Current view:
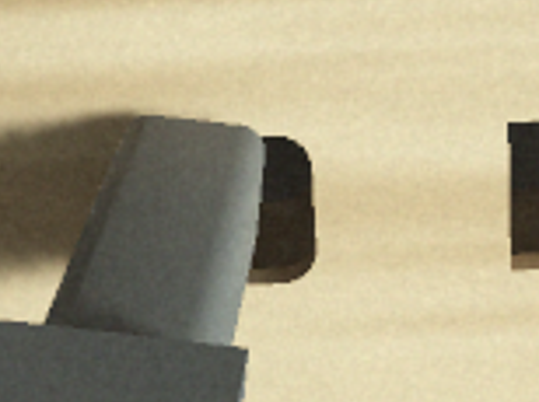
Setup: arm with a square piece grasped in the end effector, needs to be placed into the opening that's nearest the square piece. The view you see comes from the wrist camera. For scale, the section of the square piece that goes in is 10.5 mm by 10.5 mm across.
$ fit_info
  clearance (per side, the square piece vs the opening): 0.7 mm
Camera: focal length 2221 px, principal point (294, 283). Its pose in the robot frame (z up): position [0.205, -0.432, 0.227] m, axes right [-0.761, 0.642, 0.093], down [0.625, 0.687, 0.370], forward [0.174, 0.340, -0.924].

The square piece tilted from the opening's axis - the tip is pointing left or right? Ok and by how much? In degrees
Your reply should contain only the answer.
4 degrees right
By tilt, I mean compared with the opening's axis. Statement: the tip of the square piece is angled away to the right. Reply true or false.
true
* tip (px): (190, 186)
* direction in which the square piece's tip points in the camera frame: [0.06, -0.38, 0.92]
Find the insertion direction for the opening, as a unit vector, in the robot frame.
[-0.06, 0.05, -1.00]
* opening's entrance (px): (235, 213)
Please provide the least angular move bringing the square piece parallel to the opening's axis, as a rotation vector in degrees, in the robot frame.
[-3, -4, 0]
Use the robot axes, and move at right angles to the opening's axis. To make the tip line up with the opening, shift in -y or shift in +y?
+y
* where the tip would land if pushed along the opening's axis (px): (191, 176)
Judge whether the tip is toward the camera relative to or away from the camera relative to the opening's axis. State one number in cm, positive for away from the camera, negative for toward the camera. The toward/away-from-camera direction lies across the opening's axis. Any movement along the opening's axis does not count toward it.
-0.28
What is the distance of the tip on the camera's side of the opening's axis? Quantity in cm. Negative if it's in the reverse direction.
0.28
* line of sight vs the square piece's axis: 21 degrees
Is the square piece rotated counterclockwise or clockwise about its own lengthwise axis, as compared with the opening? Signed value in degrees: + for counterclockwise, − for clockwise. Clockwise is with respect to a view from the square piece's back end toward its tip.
-9
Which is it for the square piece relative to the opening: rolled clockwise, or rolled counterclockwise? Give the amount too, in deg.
9 degrees clockwise
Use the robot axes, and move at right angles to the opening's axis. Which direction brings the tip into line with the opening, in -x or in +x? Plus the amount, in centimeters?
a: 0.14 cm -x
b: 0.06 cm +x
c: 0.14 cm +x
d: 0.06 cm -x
d
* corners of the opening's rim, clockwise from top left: (150, 142), (310, 133), (318, 281), (162, 290)
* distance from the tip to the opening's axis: 0.45 cm
